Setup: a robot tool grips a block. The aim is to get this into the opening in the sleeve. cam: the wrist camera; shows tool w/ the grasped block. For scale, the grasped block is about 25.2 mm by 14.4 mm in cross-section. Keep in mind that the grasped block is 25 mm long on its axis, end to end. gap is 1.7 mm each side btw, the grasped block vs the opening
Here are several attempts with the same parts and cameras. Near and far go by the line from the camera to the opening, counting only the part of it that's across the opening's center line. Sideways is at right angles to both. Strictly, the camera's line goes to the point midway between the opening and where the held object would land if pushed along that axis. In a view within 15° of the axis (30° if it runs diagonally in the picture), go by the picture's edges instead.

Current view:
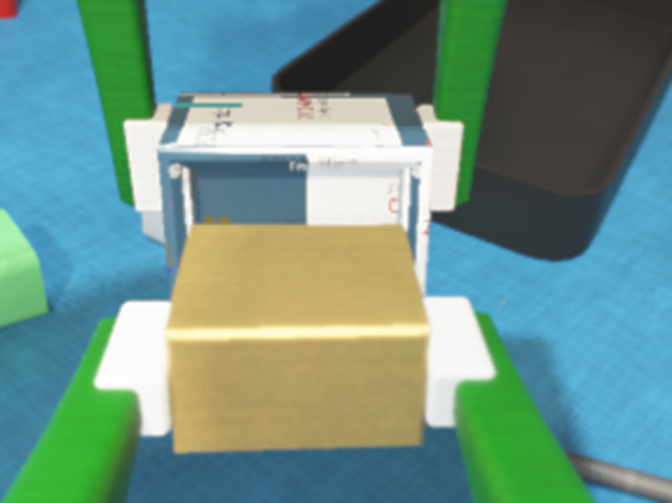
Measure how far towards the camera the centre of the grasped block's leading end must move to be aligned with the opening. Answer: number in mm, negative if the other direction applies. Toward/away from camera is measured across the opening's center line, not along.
0
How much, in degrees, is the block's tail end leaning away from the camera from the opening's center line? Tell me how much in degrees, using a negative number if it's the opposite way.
0.0
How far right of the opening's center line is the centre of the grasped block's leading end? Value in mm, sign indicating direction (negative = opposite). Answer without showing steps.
0

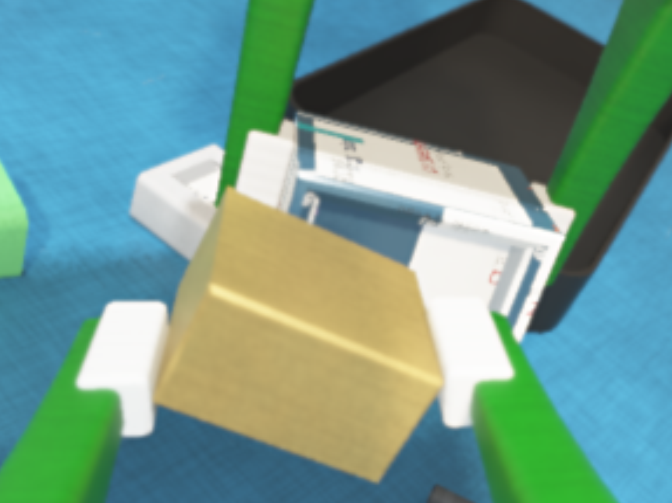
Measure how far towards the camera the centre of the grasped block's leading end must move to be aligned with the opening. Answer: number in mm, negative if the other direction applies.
-7
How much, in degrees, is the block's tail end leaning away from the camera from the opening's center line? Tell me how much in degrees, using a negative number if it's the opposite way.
0.0
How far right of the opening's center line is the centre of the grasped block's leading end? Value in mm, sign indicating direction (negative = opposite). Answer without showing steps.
-13

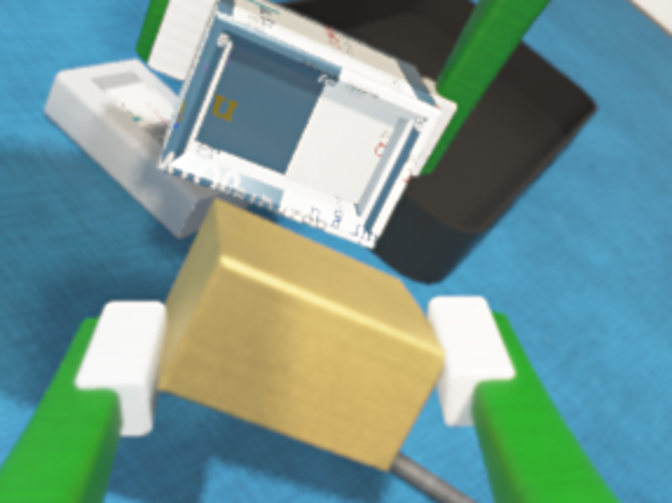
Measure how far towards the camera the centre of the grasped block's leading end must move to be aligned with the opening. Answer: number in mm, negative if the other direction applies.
9
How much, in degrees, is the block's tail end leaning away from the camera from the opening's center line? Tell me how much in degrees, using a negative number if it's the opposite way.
-10.2
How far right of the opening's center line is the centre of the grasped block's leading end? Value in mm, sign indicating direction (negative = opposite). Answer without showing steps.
-4

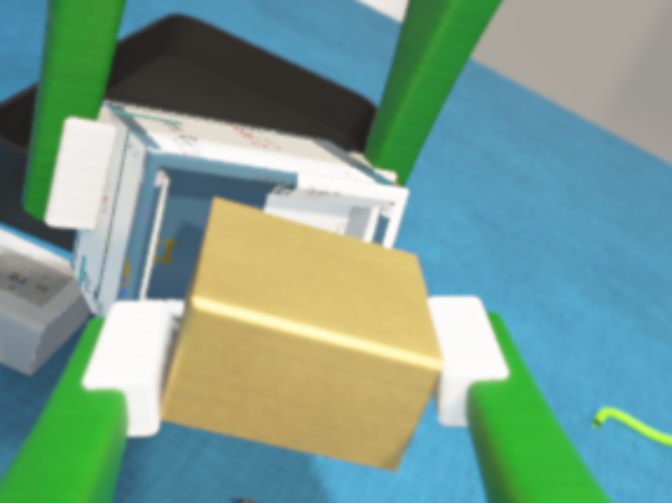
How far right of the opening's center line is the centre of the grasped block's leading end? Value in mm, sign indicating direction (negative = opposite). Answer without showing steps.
2

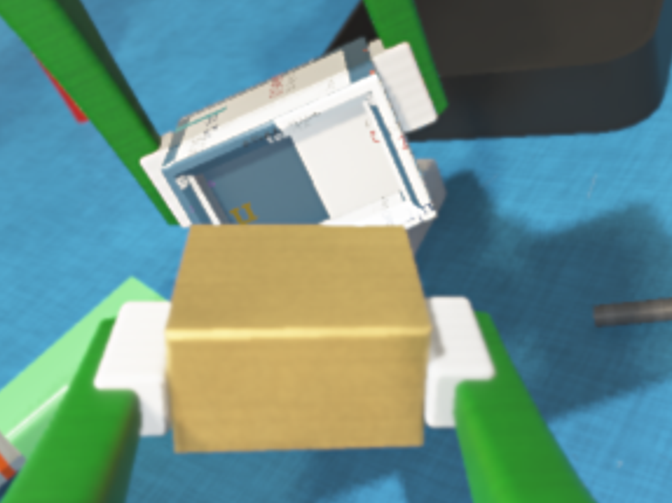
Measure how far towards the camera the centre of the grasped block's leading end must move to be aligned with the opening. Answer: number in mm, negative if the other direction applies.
-1
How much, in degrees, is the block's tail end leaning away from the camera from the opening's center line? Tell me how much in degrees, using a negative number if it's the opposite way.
0.2
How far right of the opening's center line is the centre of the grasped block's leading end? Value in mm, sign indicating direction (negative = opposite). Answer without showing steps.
-1

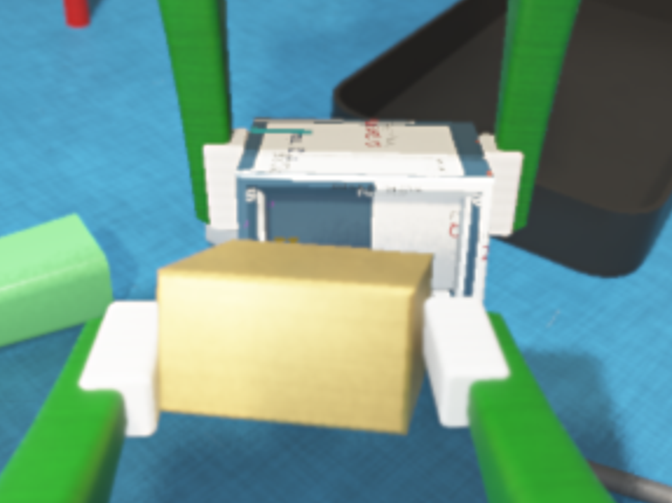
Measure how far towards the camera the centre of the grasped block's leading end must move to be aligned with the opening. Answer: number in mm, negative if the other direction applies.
-2
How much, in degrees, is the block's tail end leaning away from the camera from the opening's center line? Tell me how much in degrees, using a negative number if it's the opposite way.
-17.6
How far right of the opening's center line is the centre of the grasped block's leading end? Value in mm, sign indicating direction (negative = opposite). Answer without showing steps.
-4

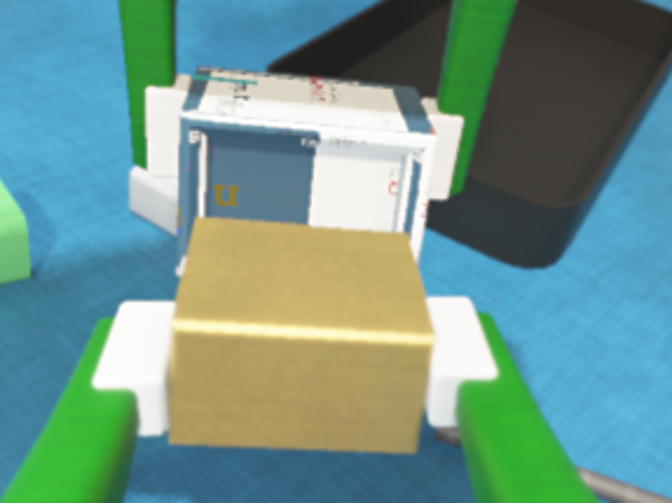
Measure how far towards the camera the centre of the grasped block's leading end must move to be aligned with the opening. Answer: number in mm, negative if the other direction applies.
0
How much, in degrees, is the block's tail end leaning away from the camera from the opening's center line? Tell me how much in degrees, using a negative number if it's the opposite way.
0.0
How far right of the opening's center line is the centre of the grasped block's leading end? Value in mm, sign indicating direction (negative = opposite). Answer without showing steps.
-1

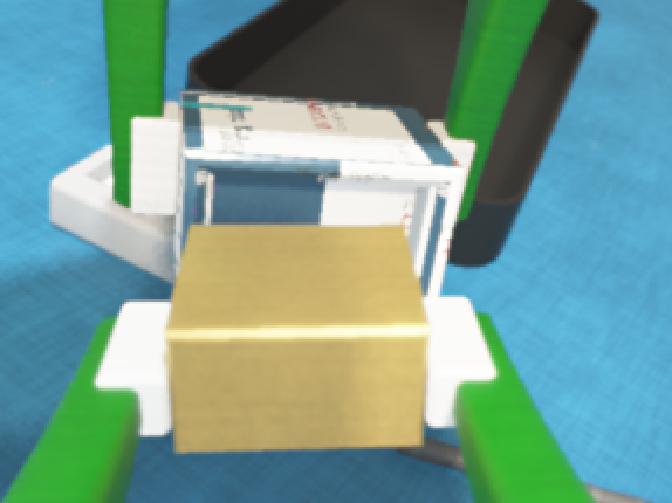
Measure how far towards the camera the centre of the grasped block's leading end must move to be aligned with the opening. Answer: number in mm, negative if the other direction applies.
-1
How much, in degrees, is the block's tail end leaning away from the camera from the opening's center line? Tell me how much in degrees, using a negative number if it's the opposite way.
-3.4
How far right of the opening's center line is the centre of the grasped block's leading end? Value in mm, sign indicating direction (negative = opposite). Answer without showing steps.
-4
